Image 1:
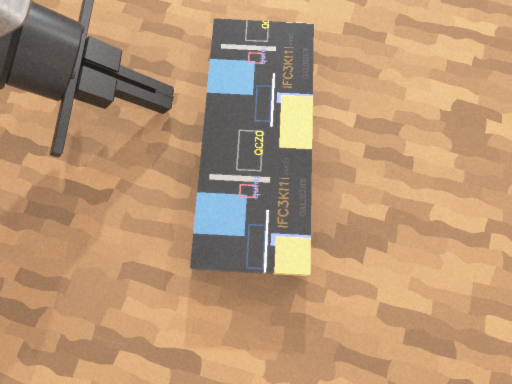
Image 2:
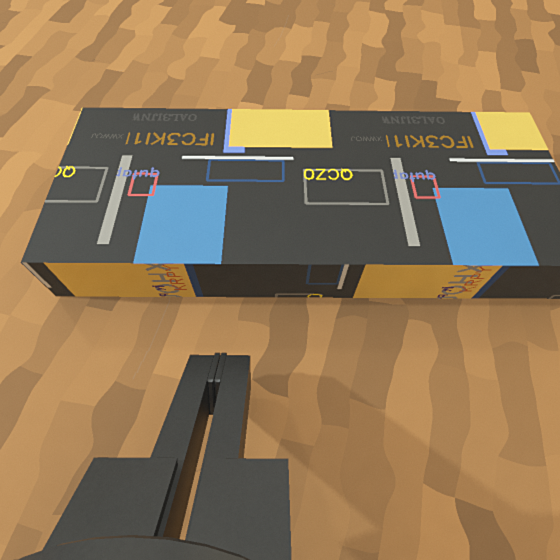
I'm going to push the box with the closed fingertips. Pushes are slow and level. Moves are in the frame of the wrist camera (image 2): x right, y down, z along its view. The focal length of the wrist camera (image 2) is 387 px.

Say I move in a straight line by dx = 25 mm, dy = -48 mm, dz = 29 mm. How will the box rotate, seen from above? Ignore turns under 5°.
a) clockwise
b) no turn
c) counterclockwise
b
